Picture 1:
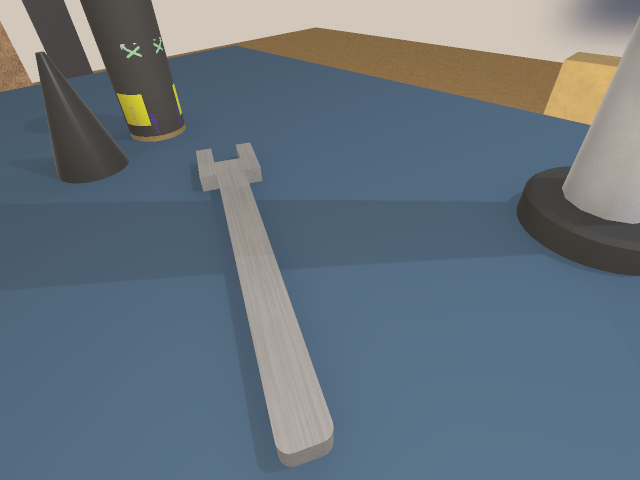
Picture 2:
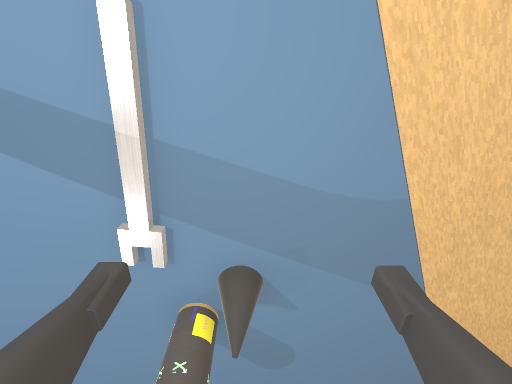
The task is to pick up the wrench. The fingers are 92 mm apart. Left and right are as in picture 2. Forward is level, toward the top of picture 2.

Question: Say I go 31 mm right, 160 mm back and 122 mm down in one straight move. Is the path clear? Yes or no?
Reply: No
